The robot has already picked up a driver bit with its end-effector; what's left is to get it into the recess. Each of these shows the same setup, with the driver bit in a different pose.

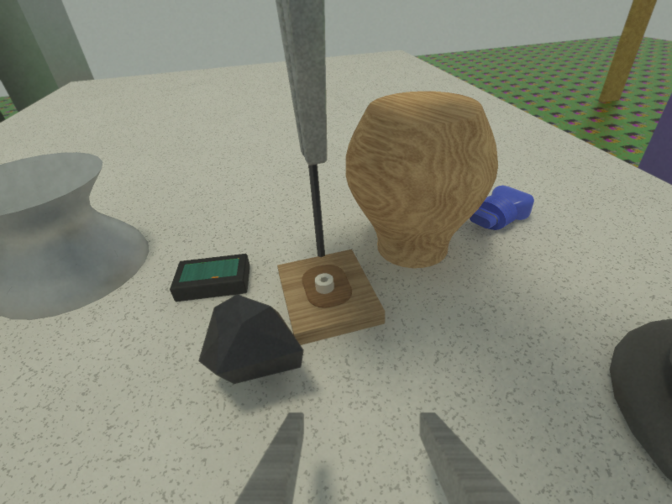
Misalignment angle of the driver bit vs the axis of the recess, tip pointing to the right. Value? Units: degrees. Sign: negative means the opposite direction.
0
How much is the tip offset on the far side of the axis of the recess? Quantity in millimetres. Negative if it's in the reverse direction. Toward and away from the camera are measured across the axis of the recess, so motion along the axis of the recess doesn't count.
0.1
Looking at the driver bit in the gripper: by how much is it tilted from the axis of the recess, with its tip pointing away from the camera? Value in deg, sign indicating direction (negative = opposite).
2
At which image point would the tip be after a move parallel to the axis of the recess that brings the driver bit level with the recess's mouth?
[323, 278]
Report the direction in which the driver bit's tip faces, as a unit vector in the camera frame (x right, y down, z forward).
[0.05, 0.78, 0.63]

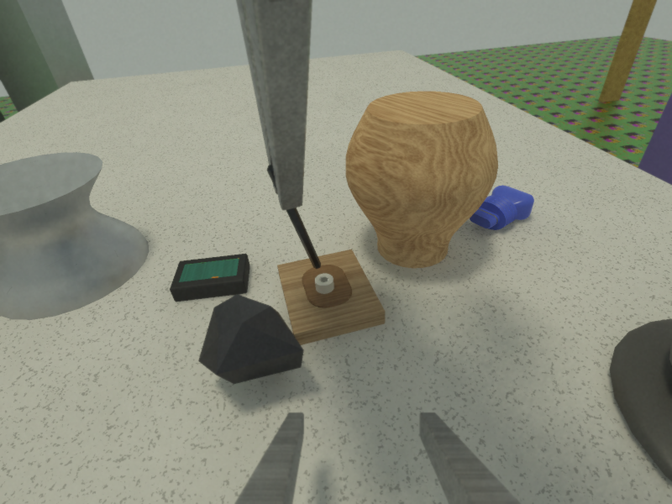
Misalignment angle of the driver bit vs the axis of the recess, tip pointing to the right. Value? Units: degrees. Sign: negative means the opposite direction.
10
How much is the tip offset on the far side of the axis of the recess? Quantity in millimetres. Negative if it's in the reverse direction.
0.0
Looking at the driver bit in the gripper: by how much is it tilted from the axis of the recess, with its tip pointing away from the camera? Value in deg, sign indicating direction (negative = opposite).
18
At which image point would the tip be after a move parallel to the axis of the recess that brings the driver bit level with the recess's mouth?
[318, 279]
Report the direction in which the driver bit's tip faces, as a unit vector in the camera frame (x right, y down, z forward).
[0.20, 0.54, 0.82]

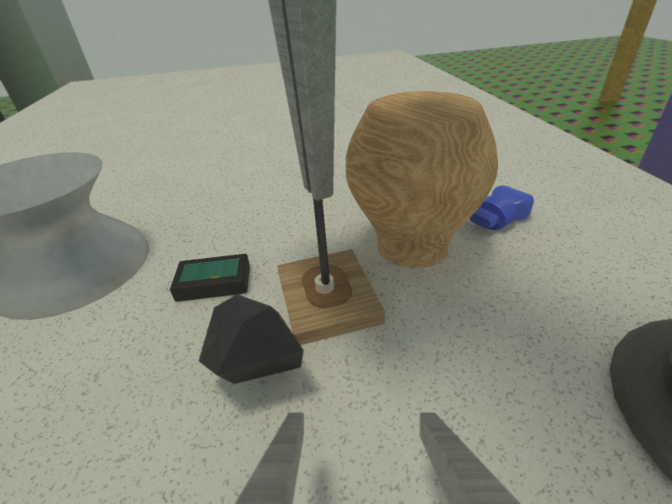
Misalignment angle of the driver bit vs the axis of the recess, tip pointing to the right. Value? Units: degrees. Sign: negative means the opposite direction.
0
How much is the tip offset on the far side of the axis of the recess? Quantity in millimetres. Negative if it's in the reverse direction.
-3.7
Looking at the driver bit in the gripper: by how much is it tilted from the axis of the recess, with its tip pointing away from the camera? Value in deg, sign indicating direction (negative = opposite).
0
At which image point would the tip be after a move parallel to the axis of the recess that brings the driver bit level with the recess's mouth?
[326, 282]
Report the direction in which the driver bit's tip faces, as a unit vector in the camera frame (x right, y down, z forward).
[0.06, 0.80, 0.60]

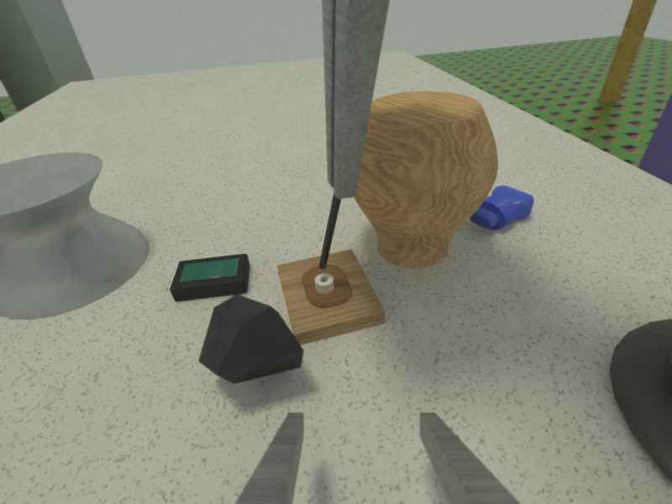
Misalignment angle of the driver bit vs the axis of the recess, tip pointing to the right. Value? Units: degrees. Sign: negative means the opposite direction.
-12
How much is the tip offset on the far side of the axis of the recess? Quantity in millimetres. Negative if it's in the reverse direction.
3.9
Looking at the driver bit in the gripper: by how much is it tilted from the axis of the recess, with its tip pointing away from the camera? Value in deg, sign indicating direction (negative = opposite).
12
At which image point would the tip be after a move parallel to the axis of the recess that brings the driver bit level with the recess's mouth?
[323, 274]
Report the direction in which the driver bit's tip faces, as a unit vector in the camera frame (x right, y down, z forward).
[-0.16, 0.66, 0.73]

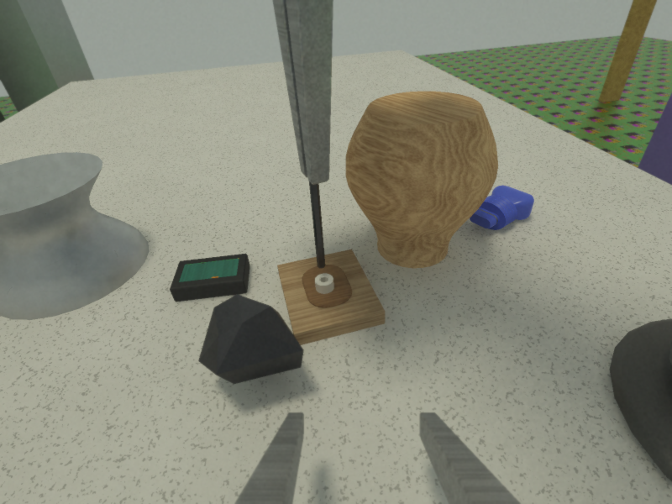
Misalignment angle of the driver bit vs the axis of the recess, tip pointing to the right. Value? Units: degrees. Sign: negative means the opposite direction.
-1
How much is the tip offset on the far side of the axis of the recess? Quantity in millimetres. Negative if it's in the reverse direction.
4.5
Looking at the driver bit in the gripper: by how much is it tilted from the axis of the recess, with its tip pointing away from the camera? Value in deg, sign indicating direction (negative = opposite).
3
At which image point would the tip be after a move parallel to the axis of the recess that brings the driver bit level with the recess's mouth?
[322, 274]
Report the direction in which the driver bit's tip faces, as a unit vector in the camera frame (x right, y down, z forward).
[0.04, 0.77, 0.64]

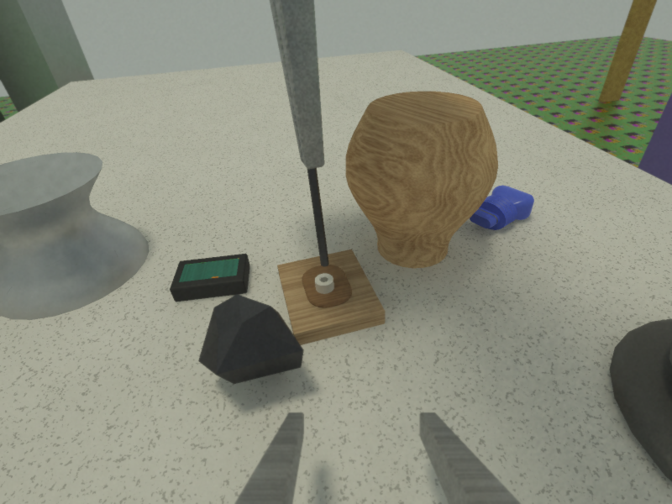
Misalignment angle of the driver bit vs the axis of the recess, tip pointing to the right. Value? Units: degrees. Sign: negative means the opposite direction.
2
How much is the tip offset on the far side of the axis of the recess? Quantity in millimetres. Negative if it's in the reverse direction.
-0.8
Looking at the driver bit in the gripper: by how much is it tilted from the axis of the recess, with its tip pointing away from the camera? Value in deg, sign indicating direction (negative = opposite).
-8
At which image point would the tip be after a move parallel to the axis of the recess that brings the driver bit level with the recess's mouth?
[326, 279]
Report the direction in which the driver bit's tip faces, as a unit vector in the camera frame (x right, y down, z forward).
[0.10, 0.87, 0.48]

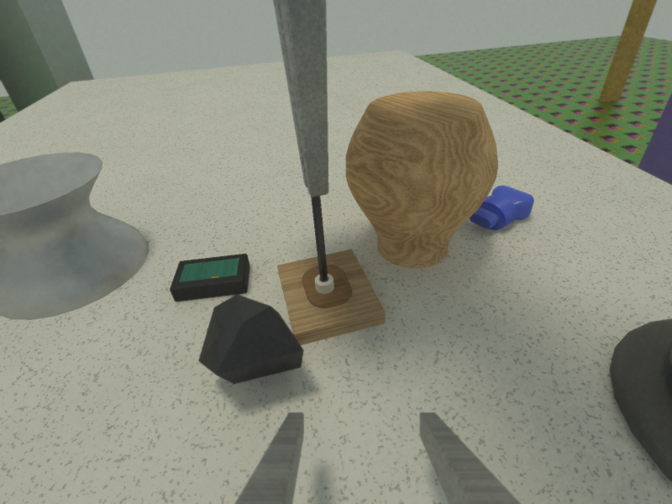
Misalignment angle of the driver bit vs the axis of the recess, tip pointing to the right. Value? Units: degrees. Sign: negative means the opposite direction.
0
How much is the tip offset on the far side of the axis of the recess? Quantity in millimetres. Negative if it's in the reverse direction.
0.0
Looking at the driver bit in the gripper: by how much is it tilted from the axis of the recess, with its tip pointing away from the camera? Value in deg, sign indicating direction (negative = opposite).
0
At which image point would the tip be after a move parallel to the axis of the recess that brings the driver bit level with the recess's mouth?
[324, 278]
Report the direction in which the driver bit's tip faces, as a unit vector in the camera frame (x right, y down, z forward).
[0.06, 0.80, 0.60]

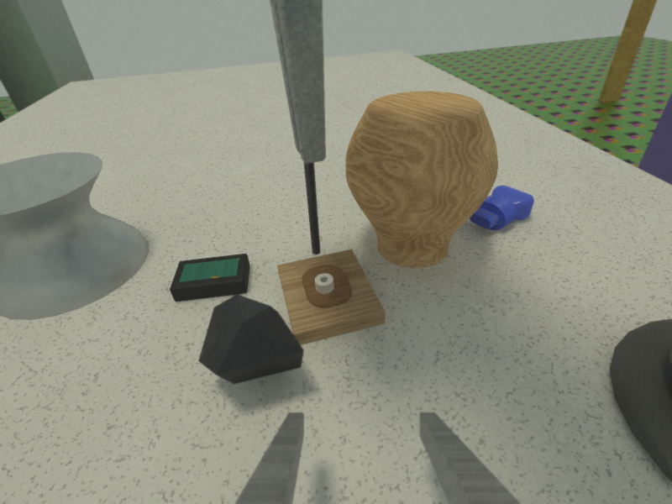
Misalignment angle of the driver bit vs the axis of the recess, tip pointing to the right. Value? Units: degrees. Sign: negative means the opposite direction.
-1
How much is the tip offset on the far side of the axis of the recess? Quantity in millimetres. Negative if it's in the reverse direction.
-9.5
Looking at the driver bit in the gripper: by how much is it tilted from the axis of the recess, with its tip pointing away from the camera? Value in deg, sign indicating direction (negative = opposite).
9
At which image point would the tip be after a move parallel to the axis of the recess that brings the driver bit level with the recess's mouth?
[320, 290]
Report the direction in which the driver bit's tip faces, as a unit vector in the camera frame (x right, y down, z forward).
[0.02, 0.69, 0.72]
